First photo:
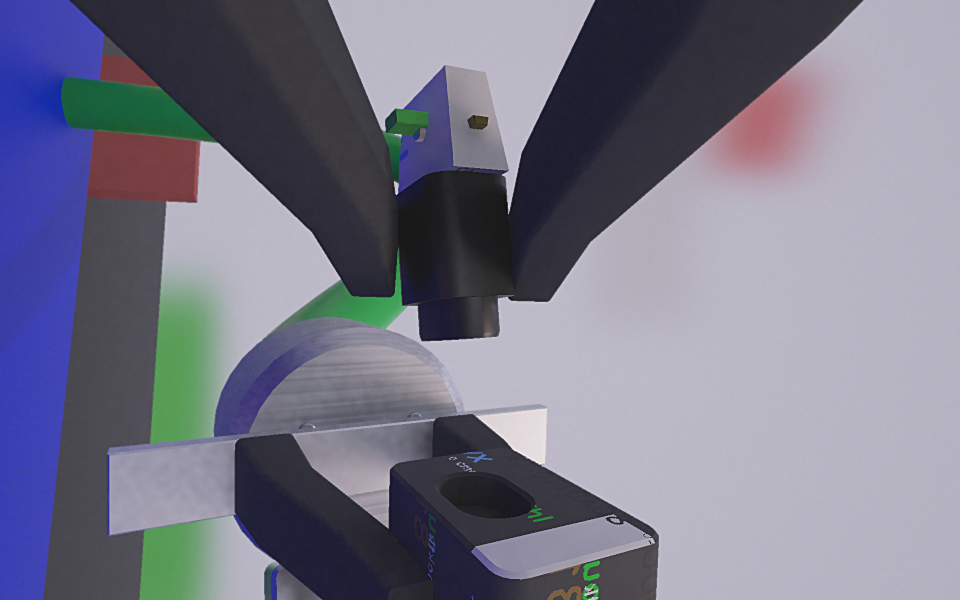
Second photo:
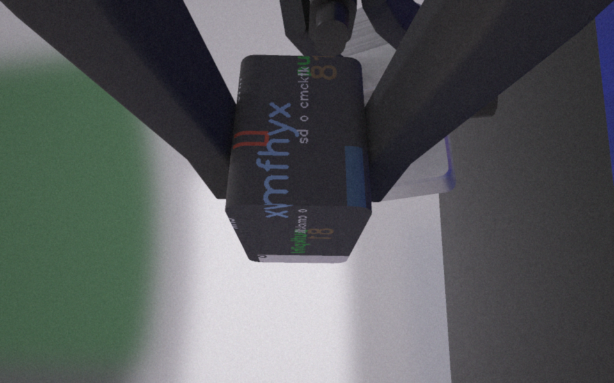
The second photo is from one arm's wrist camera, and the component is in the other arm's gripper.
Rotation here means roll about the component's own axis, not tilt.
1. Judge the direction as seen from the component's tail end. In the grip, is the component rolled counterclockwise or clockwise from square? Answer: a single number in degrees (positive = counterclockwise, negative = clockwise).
+26
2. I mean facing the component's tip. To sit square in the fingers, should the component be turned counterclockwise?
Yes
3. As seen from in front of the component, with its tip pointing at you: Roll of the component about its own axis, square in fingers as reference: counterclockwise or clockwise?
Clockwise
